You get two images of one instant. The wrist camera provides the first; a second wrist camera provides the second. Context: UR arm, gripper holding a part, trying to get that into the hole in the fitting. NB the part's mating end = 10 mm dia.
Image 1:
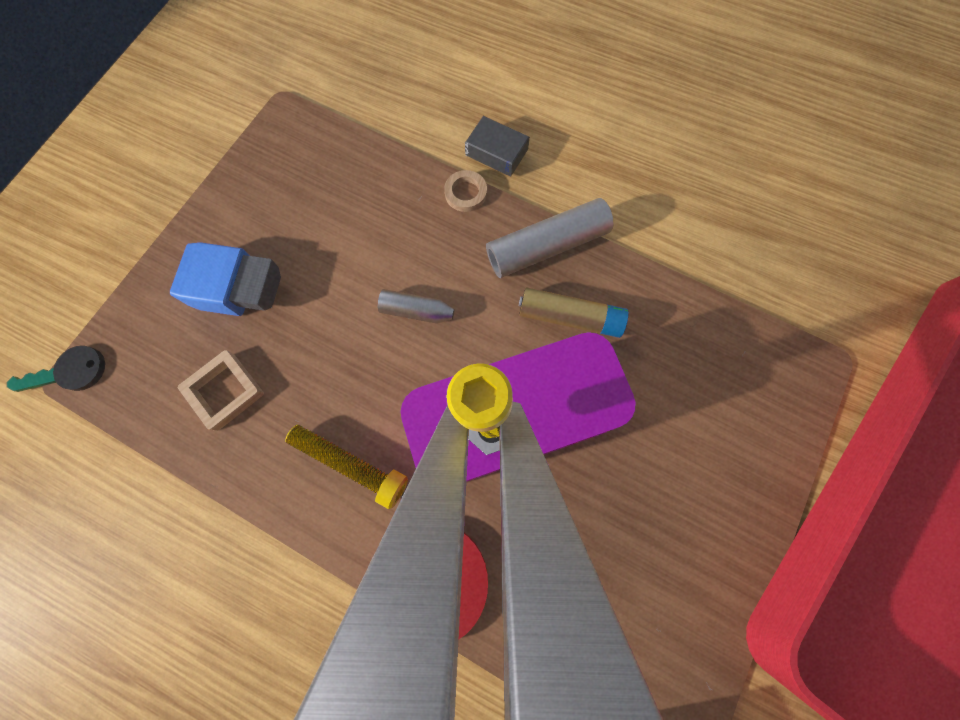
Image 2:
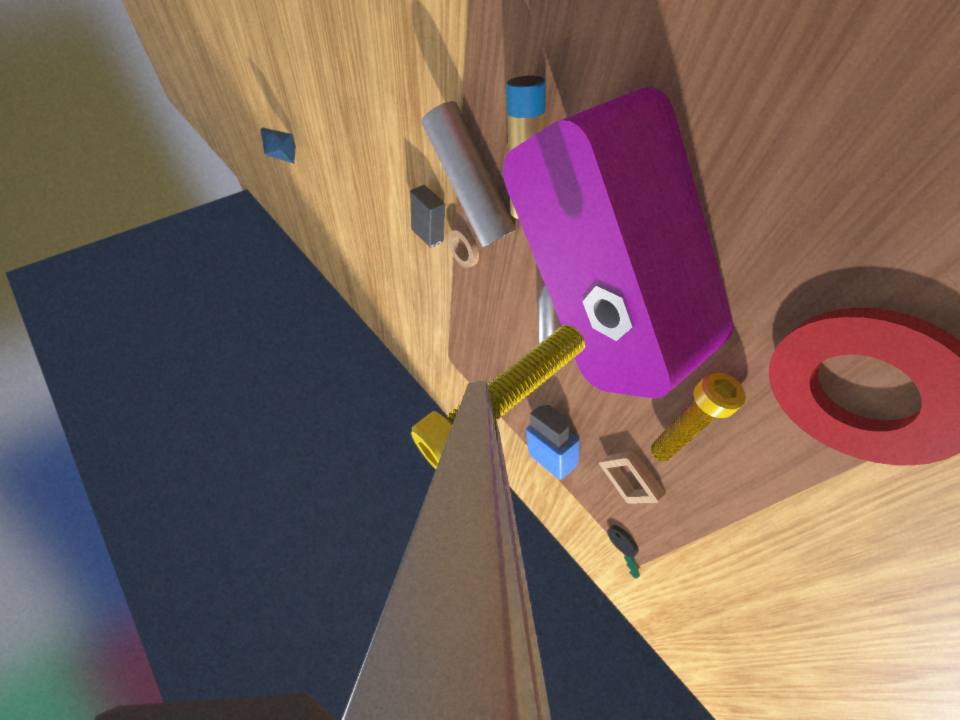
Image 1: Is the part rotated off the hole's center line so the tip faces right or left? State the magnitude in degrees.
4° right
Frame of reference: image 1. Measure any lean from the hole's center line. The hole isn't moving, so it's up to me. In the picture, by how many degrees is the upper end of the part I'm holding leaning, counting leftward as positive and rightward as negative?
4°
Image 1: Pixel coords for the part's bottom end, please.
(491, 424)
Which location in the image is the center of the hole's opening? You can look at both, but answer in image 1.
(491, 429)
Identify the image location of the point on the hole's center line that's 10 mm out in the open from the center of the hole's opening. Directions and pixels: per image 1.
(491, 426)
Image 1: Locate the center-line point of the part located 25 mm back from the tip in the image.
(487, 414)
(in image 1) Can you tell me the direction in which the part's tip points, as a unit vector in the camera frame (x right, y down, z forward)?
[0.08, 0.26, 0.96]
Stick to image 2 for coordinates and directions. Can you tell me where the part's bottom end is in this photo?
(573, 337)
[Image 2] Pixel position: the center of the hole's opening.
(606, 313)
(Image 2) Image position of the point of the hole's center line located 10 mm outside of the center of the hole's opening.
(585, 328)
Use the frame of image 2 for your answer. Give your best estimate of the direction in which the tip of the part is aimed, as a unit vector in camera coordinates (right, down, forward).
[0.75, -0.55, 0.38]
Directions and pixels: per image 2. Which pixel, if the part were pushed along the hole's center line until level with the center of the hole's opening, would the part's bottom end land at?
(606, 314)
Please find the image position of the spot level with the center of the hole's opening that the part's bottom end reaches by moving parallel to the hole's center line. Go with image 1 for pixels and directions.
(490, 429)
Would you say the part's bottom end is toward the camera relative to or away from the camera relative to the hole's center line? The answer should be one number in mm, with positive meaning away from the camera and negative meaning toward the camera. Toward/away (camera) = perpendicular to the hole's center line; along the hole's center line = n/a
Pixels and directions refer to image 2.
0
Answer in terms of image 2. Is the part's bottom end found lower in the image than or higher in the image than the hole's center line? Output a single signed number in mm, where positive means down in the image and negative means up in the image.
0
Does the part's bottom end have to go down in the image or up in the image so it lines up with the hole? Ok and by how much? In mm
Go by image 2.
0 mm
